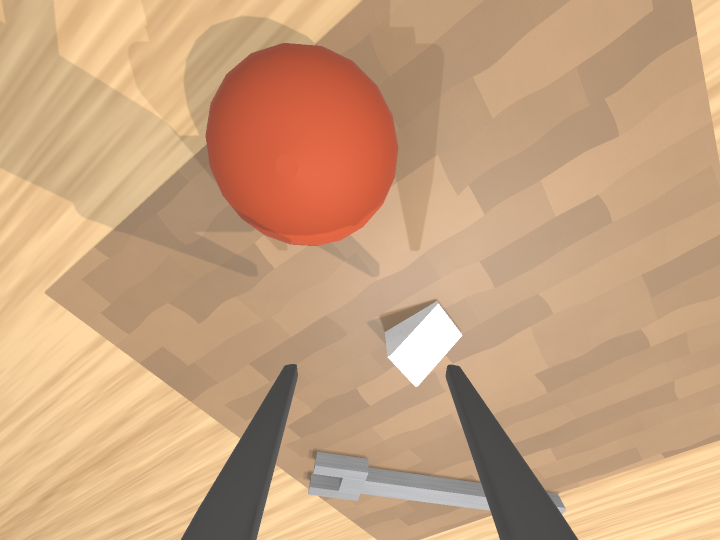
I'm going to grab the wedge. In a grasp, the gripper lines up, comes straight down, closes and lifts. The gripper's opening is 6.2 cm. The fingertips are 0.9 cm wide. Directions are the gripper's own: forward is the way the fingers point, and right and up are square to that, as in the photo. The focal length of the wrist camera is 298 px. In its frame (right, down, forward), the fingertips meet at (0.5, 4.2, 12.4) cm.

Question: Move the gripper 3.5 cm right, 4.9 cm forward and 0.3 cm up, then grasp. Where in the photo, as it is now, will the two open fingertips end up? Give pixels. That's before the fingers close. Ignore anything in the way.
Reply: (376, 302) and (487, 302)

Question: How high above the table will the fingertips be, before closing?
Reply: 0.8 cm

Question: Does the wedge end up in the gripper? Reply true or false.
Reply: false

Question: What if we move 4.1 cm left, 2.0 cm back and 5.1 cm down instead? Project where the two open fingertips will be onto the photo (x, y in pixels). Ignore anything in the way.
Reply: (205, 492) and (348, 493)

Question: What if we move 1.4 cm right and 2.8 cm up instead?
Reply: (328, 314) and (493, 315)

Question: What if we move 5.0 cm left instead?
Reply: (176, 370) and (325, 370)
